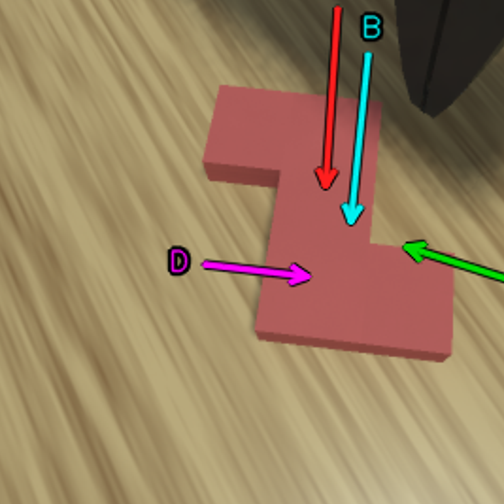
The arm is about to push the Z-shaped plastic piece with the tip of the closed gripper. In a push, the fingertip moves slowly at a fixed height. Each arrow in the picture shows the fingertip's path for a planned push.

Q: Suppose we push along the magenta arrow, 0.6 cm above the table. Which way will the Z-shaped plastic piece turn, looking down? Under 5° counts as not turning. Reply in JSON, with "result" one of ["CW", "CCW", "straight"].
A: {"result": "CCW"}
